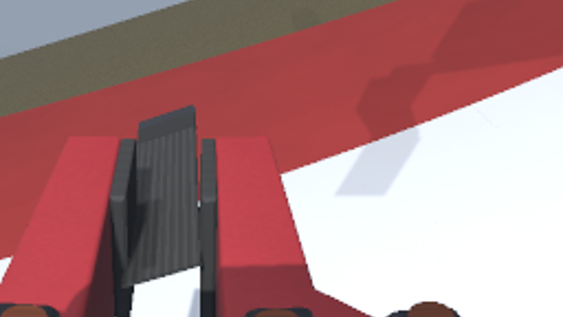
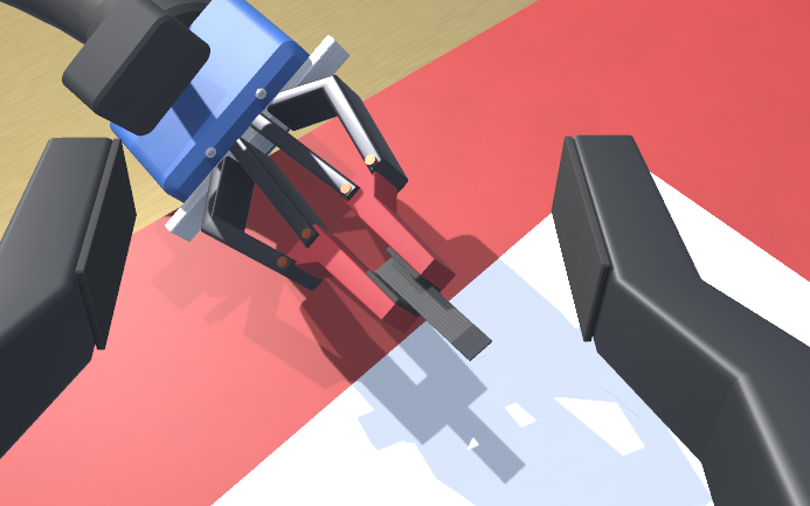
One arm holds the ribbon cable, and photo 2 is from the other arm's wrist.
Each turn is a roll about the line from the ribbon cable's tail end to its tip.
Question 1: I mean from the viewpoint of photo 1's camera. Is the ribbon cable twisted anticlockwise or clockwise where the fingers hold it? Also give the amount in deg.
20° anticlockwise
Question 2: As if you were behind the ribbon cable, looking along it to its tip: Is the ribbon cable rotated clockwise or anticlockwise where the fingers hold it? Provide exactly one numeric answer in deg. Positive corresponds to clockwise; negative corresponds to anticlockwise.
-20
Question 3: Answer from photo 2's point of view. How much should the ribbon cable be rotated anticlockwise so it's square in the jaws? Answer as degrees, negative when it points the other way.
20
